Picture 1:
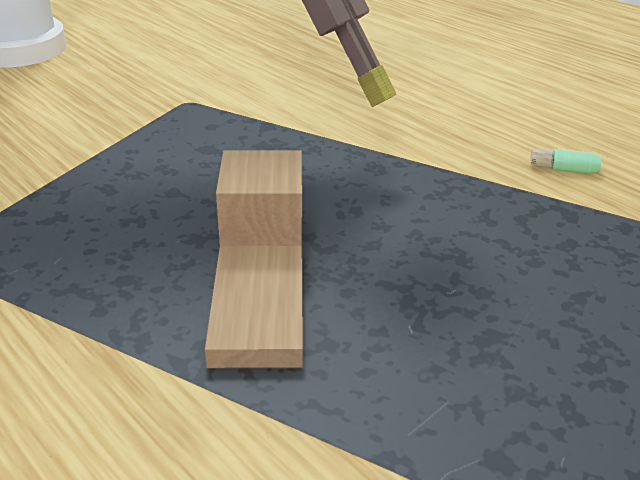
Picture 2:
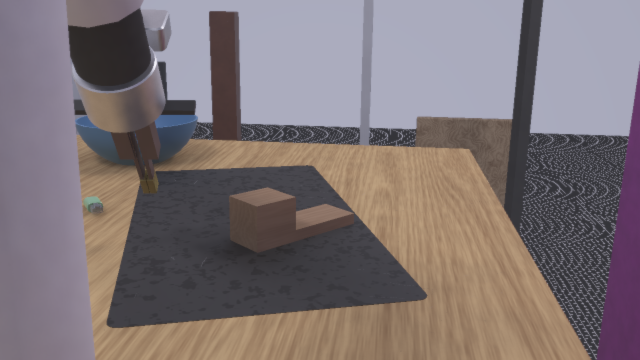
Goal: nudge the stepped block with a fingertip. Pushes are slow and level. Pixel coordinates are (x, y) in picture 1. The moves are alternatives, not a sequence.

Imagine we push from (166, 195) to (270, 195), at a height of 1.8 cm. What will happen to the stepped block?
It slides, and turns clockwise by about 25° (seen from above).

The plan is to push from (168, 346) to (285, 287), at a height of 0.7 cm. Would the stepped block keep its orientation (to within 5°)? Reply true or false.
false

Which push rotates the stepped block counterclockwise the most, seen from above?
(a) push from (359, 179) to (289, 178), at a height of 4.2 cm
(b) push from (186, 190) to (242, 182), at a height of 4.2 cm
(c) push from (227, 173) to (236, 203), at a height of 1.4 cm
(a)

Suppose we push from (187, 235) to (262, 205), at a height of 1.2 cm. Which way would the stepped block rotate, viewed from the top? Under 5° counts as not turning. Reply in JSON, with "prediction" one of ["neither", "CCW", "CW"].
{"prediction": "CW"}

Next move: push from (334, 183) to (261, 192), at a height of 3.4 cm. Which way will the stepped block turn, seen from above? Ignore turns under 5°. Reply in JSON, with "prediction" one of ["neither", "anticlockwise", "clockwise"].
{"prediction": "anticlockwise"}

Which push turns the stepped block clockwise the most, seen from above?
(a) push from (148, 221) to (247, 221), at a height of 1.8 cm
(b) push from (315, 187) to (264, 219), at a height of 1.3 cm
(a)

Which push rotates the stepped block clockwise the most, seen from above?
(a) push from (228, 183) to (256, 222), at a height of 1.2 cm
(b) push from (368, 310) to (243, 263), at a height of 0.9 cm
(b)
